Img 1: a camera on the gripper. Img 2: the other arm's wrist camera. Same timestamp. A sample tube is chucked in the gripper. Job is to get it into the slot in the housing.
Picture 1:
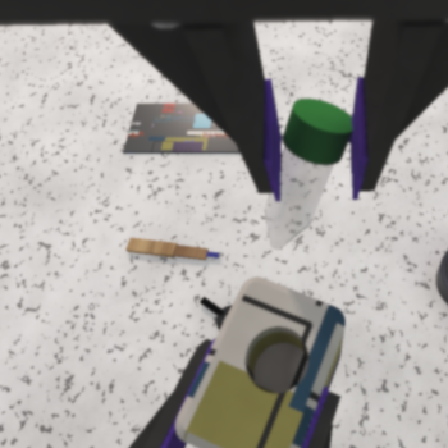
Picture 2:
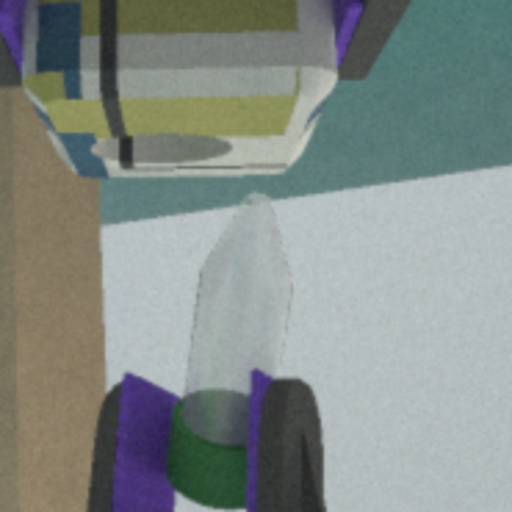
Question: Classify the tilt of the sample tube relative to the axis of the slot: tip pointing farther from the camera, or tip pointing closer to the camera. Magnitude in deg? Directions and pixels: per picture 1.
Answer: 20° closer
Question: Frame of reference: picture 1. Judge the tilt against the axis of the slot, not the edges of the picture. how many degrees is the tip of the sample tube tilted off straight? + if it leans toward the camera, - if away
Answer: +20°
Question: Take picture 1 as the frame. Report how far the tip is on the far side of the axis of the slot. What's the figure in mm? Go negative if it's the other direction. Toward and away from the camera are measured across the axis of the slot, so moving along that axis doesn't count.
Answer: 33.1
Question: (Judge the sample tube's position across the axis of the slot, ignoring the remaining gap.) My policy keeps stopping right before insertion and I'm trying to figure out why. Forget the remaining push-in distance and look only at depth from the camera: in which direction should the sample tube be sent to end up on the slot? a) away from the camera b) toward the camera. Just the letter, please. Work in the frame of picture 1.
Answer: b
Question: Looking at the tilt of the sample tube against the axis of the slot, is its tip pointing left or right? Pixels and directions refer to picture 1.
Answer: left
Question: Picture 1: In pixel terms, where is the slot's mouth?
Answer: (277, 358)
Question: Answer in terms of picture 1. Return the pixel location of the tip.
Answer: (276, 245)
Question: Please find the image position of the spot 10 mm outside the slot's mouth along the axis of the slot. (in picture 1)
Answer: (274, 351)
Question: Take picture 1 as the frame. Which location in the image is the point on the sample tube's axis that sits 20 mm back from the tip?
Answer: (293, 197)
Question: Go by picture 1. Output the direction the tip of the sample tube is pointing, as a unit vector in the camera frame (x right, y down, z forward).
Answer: [-0.31, 0.81, 0.50]
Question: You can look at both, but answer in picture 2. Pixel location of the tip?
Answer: (258, 197)
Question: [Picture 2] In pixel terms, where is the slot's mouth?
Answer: (162, 149)
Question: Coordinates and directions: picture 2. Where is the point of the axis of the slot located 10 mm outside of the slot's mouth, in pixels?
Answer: (163, 227)
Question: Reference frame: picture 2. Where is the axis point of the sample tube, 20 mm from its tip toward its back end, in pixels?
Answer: (241, 314)
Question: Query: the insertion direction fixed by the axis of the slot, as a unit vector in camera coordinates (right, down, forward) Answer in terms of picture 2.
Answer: [-0.02, -0.95, 0.31]
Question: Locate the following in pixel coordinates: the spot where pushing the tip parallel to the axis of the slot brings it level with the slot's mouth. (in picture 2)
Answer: (258, 190)
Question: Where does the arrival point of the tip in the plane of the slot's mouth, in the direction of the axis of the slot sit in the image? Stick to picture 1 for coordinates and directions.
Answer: (276, 247)
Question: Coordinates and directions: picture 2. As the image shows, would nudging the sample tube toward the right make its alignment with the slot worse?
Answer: Yes
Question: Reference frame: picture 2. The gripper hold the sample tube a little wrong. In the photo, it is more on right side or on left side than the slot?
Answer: Right side
